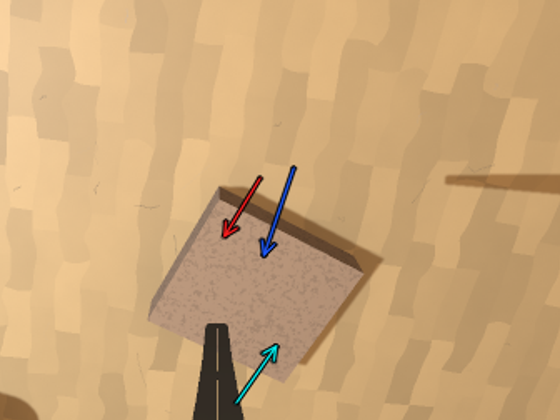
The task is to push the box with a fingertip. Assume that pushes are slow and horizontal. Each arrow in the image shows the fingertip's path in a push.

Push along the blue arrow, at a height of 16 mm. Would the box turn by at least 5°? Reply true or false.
false
